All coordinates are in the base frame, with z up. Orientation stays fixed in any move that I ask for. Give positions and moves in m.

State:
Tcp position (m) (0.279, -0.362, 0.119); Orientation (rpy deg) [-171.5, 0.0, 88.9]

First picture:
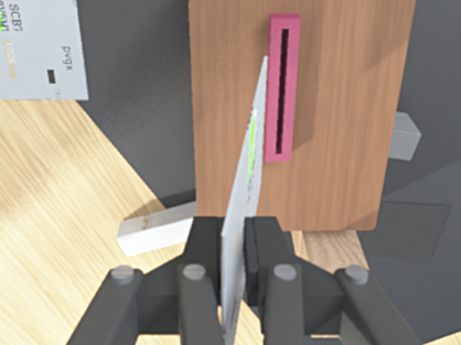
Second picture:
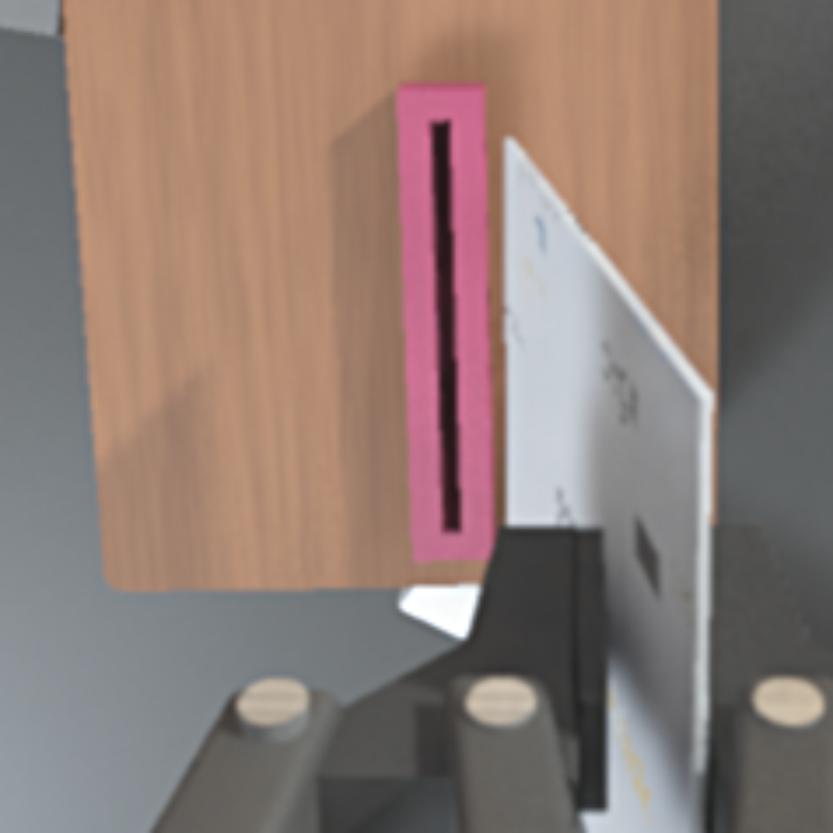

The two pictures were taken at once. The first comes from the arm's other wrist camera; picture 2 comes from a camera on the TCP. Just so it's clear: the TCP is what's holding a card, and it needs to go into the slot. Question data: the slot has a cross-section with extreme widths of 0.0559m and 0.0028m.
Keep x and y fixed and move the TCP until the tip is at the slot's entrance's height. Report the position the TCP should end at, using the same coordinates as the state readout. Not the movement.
(0.279, -0.362, 0.101)
